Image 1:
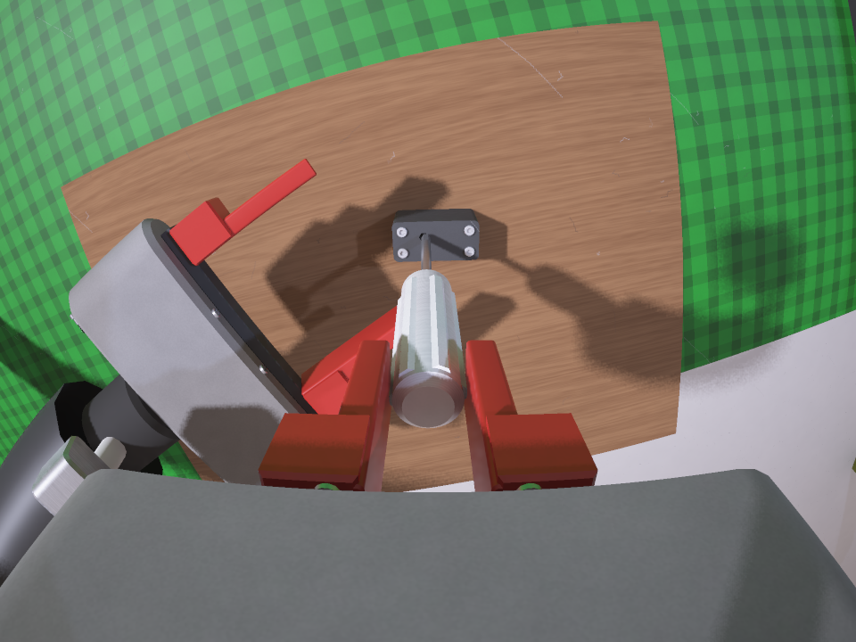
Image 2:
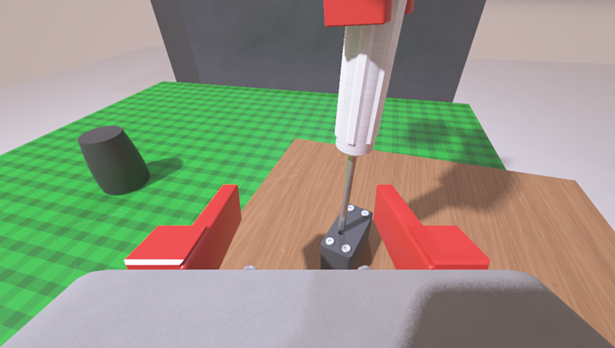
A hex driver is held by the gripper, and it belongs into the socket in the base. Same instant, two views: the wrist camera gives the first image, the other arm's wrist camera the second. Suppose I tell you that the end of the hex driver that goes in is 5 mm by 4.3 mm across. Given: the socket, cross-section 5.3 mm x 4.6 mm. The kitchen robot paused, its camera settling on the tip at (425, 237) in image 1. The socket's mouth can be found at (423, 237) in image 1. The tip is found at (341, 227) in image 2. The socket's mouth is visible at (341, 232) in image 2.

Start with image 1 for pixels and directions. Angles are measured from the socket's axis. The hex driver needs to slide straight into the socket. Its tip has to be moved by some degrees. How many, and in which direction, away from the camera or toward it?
3 degrees, away from the camera.
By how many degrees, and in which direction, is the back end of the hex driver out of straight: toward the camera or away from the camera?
3°, away from the camera
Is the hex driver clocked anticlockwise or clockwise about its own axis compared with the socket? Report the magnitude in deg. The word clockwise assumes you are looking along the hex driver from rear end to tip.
Can't tell exactly from this view: probably between 26° clockwise and 2° anticlockwise. I'd look again from closer, or from another side.
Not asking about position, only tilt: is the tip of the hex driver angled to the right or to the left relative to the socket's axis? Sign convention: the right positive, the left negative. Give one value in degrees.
0
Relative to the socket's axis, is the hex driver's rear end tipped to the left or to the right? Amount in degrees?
0°
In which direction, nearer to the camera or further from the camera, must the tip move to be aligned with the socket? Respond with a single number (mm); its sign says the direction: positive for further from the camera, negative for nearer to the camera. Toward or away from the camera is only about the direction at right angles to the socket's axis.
+1
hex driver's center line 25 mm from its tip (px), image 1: (426, 253)
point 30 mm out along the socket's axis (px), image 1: (423, 253)
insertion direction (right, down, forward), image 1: [0.00, -0.44, 0.90]
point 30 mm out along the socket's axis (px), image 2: (344, 202)
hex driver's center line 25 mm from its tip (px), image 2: (345, 203)
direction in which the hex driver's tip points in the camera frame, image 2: [-0.02, 0.78, 0.62]
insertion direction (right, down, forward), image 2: [0.02, 0.80, 0.60]
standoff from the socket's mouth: 4 mm
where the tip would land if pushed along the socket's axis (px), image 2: (341, 230)
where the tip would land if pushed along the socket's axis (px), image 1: (425, 235)
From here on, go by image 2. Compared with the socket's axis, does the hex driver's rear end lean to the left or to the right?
right
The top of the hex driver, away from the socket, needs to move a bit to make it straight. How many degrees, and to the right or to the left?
3° to the left
